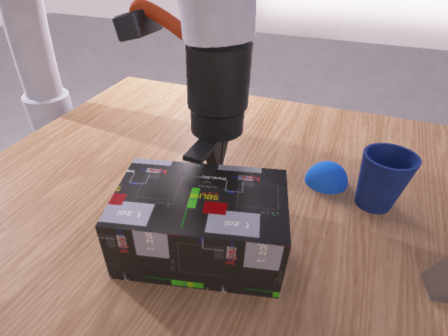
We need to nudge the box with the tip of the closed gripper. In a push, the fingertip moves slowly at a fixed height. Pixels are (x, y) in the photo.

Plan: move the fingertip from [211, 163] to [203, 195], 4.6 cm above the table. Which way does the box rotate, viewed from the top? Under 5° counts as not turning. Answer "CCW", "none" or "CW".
none
